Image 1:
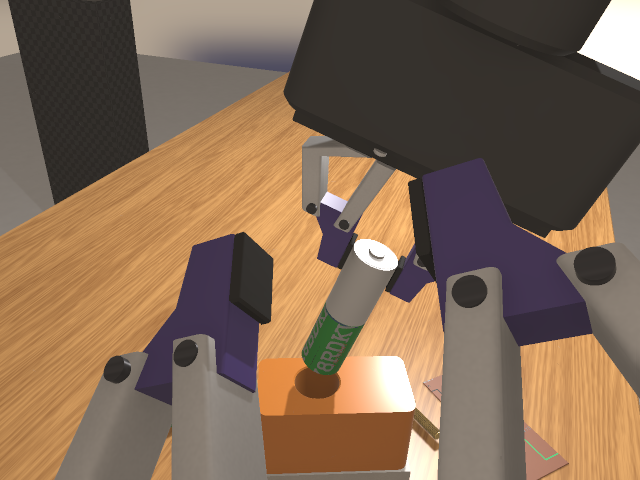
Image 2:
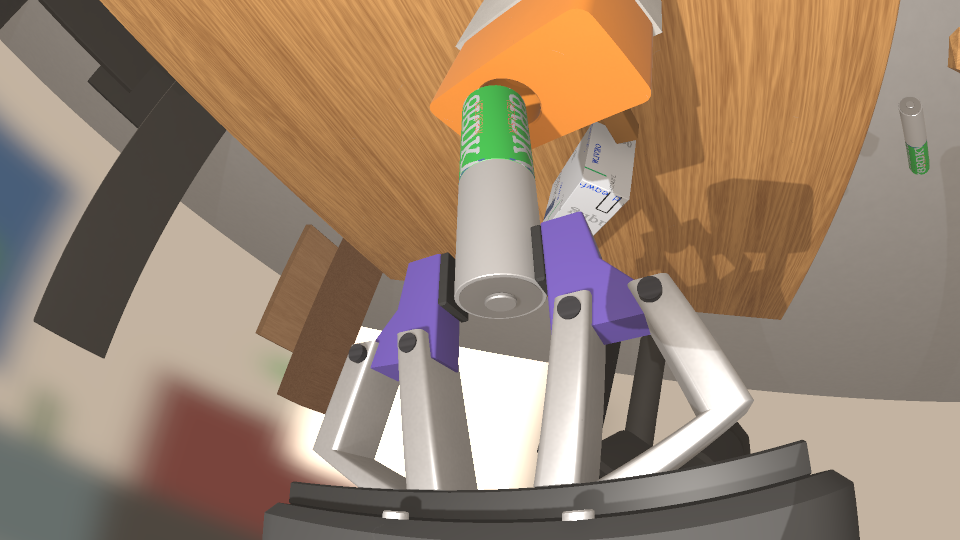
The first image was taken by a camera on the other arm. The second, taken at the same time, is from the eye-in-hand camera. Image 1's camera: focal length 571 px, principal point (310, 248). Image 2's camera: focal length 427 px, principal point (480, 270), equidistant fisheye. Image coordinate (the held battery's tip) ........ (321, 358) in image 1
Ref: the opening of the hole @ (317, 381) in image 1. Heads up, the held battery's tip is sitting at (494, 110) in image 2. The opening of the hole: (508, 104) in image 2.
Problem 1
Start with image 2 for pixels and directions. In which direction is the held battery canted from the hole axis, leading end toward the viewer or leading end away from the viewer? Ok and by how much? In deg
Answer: Away, 12.4°
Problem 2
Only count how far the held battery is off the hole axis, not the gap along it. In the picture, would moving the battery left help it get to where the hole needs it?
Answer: No
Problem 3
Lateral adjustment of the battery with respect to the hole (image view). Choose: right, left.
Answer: Right
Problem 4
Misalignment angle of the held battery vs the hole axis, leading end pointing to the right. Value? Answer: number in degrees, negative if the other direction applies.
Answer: -14.1
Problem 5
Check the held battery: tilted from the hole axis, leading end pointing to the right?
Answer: No
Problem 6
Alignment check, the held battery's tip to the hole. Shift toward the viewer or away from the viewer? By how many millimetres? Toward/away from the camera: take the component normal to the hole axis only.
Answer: Away, 4 mm
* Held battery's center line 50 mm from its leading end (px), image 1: (358, 287)
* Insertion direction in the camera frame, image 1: [-0.03, 0.86, 0.51]
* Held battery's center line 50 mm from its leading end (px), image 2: (498, 229)
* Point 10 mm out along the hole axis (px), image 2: (501, 123)
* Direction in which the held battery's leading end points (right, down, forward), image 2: [0.00, -0.84, 0.54]
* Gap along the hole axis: 10 mm
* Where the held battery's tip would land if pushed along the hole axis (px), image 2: (501, 92)
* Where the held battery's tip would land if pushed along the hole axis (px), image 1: (320, 373)
